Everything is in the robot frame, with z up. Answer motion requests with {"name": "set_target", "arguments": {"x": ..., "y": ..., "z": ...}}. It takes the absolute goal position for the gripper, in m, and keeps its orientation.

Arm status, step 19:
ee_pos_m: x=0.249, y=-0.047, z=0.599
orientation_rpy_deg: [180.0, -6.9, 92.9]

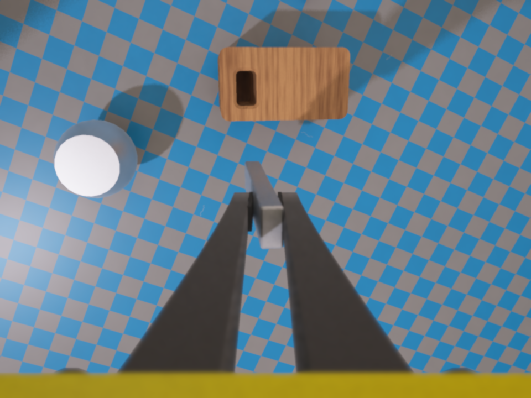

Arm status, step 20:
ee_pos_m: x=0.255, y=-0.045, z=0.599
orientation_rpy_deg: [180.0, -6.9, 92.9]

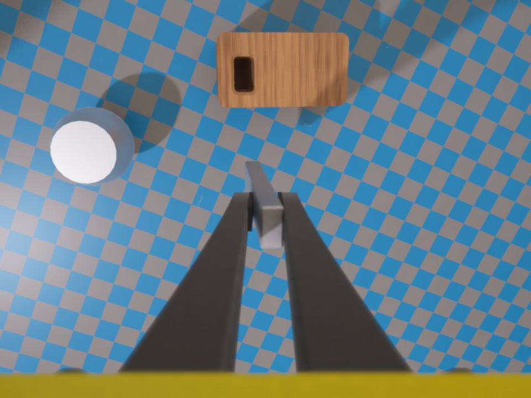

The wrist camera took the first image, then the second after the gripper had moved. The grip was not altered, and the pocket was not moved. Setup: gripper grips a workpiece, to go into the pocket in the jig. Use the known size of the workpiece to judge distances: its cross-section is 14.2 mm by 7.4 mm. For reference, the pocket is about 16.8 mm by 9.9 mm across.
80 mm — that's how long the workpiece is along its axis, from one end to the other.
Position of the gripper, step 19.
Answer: x=0.249, y=-0.047, z=0.599
